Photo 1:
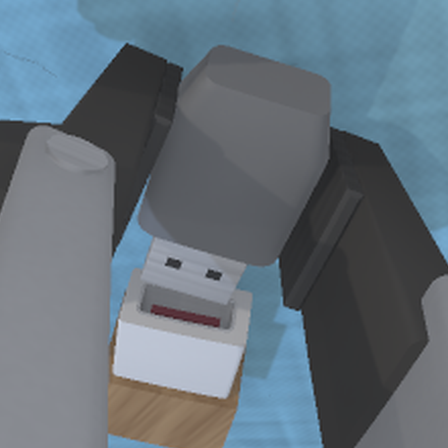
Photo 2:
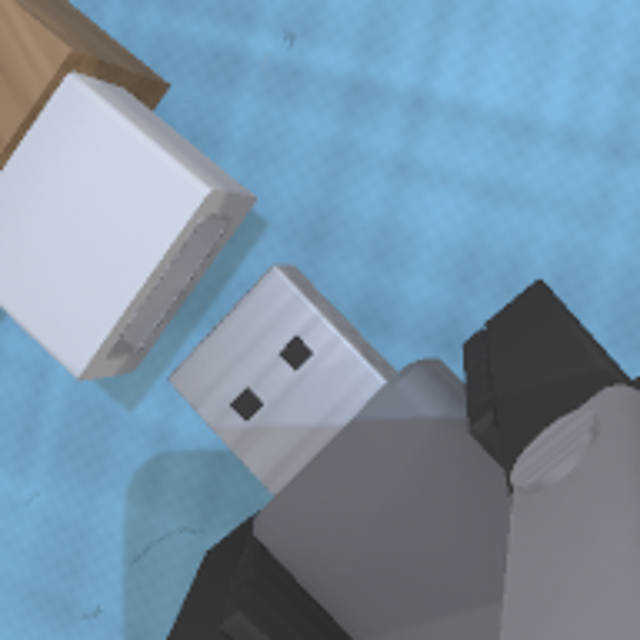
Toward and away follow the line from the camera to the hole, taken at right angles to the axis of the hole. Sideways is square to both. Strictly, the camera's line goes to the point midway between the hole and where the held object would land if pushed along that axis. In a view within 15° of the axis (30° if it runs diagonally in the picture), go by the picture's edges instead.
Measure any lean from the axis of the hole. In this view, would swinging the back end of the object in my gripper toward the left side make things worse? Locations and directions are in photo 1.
No
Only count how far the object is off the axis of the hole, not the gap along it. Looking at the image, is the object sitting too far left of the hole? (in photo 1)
Yes
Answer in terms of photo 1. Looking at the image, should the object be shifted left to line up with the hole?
No
